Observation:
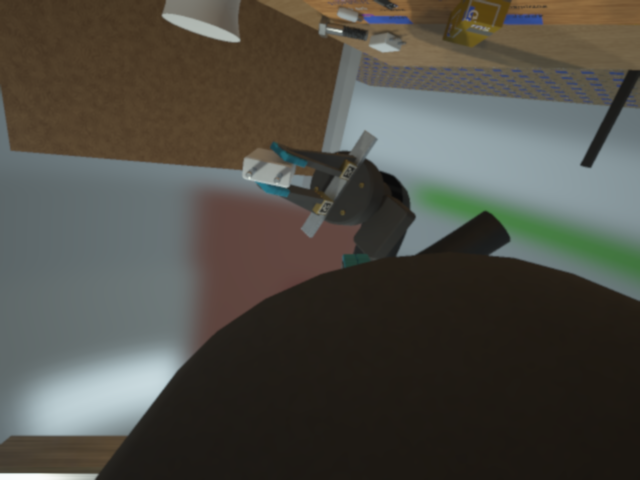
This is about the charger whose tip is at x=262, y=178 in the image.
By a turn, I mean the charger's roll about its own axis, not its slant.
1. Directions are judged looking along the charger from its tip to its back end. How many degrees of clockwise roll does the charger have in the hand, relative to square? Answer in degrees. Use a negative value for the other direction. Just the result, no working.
-20

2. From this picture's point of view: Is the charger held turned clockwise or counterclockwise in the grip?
Counterclockwise
